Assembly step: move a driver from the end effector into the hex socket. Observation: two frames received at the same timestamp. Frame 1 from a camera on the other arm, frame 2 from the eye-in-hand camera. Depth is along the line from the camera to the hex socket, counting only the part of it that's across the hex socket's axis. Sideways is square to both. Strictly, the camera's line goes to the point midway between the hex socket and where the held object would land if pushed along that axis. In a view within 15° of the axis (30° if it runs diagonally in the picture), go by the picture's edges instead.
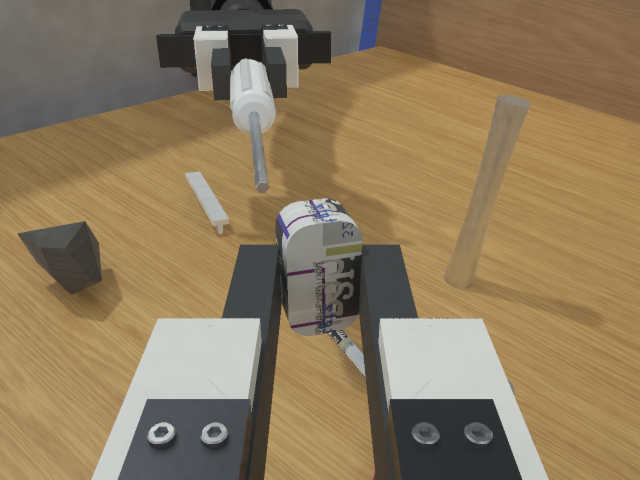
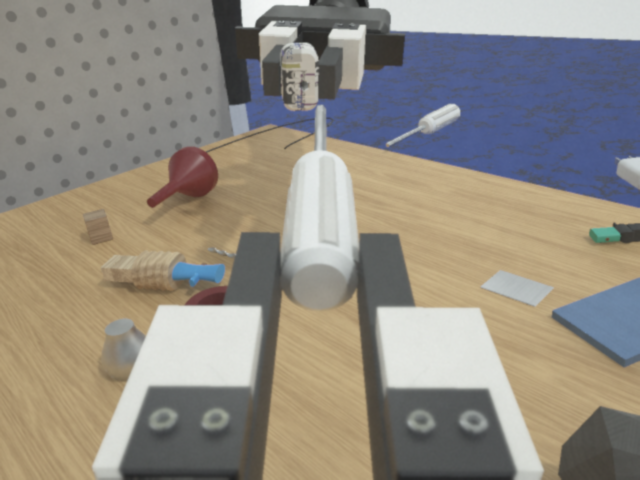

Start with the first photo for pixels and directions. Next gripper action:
Tilt the driver's back end 8° left, pivoting on its tip. Turn it 22° counterclockwise, as seen from its back end. Move the driver 2 mm right and 4 mm farther from the camera. Then push it straight in.
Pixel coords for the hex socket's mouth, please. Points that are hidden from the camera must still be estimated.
(304, 259)
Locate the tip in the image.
(262, 187)
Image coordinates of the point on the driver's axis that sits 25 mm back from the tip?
(259, 160)
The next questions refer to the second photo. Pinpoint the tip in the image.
(320, 109)
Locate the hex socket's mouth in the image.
(303, 85)
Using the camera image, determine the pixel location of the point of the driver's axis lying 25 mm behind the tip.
(320, 126)
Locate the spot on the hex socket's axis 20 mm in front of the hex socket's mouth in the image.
(307, 96)
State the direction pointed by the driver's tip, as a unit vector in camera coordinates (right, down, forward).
[0.00, -0.51, 0.86]
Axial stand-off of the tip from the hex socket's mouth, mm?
48 mm
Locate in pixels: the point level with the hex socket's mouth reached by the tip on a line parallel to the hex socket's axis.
(309, 80)
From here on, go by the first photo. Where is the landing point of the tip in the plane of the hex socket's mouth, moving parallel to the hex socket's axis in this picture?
(292, 253)
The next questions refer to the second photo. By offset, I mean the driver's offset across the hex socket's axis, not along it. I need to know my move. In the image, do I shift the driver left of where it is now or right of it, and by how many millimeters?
Left of it, 4 mm
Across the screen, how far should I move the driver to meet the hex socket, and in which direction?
4 mm to the left
